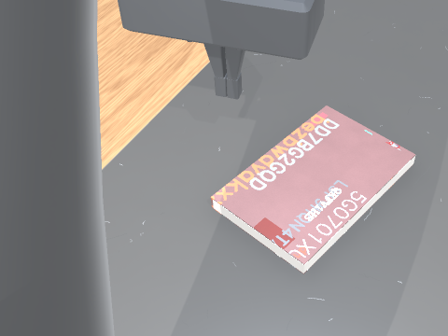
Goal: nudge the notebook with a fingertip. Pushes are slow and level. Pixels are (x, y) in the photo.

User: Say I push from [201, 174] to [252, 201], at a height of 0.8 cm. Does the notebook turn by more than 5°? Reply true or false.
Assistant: true
